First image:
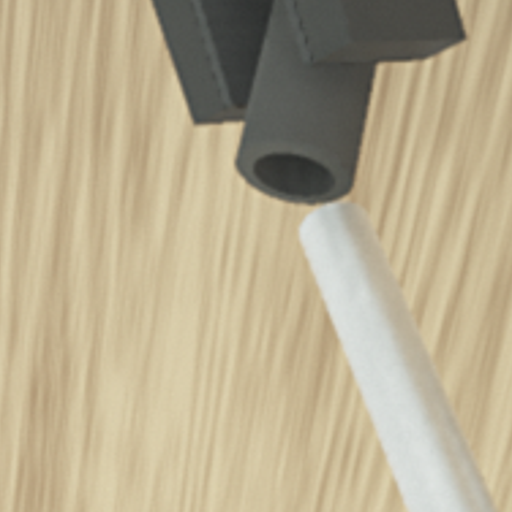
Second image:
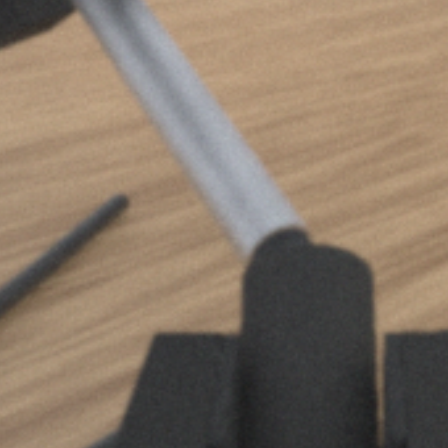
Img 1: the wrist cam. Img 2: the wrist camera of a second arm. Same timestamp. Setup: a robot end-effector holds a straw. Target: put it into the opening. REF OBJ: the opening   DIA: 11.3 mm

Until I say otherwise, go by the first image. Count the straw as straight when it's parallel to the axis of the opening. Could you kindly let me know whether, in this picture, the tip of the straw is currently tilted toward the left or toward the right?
The tip is tilted toward the left.
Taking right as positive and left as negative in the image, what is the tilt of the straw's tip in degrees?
-24°
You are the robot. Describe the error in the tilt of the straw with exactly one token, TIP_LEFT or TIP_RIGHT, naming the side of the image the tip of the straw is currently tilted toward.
TIP_LEFT
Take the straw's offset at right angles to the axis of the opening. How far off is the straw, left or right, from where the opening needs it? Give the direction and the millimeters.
6.8 mm right
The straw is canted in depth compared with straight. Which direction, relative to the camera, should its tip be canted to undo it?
Toward the camera
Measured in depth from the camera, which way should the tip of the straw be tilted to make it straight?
Toward the camera
